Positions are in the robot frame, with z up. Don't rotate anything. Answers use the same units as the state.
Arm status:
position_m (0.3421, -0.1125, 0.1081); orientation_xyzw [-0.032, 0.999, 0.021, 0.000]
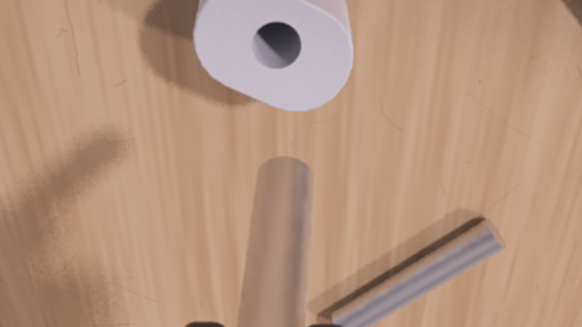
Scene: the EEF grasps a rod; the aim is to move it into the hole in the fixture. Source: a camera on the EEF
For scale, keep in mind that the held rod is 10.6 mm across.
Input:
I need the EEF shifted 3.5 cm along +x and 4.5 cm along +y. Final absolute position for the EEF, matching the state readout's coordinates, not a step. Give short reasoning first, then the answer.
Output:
Now at (0.3421, -0.1125, 0.1081)
Move by (0.0350, 0.0450, 0.0000)
x: 0.3421 + 0.0350 = 0.3771
y: -0.1125 + 0.0450 = -0.0675
z: 0.1081 + 0.0000 = 0.1081
=> (0.3771, -0.0675, 0.1081)
